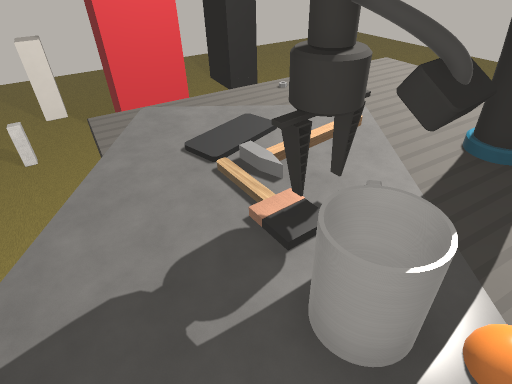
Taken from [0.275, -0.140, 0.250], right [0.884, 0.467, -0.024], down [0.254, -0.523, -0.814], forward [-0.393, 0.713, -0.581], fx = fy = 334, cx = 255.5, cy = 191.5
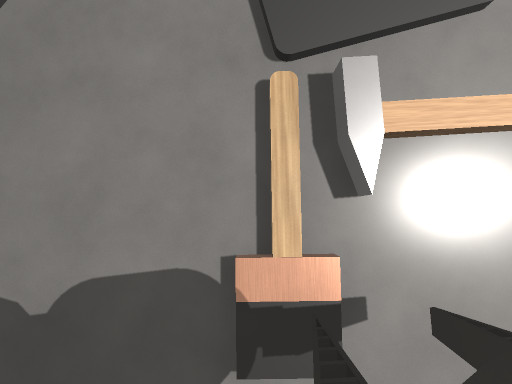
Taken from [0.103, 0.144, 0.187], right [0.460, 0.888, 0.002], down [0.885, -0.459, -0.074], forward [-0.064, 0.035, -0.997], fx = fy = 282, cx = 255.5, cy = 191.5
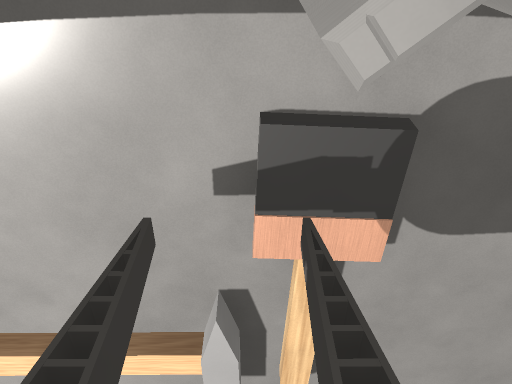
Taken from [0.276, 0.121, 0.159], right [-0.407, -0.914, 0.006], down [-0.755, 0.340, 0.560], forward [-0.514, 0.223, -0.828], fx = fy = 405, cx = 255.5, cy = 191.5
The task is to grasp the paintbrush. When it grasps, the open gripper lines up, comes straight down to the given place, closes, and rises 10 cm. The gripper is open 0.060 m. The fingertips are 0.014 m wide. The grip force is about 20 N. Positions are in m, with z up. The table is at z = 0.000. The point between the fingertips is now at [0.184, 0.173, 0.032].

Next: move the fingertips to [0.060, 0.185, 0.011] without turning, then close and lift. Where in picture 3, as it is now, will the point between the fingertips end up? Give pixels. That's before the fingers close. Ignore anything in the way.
[302, 358]

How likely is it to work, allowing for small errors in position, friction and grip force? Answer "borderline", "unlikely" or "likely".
borderline

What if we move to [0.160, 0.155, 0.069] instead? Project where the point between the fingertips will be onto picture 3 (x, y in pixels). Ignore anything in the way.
[297, 330]

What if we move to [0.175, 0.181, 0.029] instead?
[221, 247]
